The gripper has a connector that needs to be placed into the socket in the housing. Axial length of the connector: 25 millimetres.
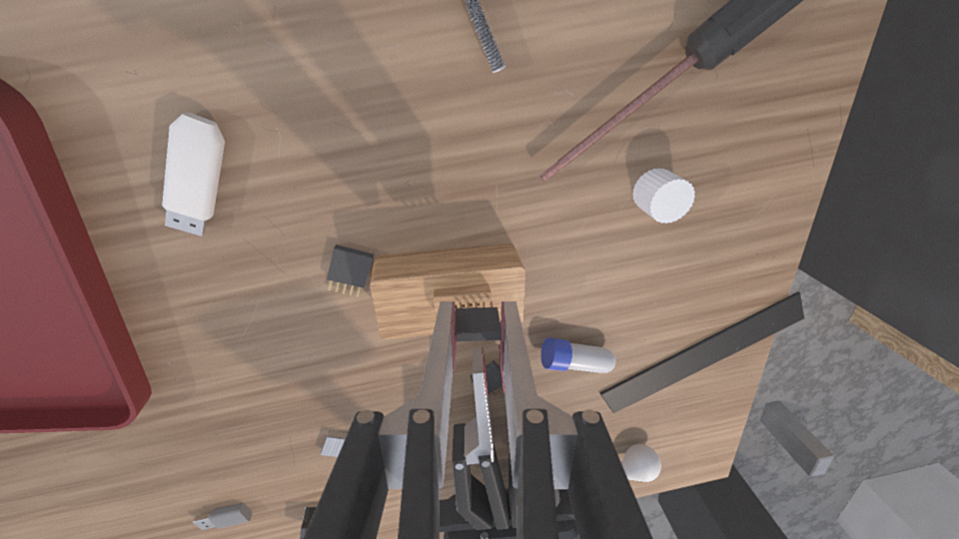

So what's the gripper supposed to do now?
Tilt the connector's rear end 4 degrees right and 4 degrees farther from the camera, pivoting on its tip. Move the connector 6 mm left and 1 mm farther from the camera. Then push it straight in.
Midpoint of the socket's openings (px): (463, 305)
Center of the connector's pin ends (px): (475, 302)
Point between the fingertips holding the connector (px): (478, 324)
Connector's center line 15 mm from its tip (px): (477, 321)
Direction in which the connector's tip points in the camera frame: [-0.05, -0.47, 0.88]
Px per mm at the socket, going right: 2.2
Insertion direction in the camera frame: [-0.14, -0.52, 0.84]
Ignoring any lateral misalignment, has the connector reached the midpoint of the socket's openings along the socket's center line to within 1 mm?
Yes
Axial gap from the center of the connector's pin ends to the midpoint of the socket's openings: 1 mm
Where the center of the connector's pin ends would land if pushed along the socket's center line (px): (475, 301)
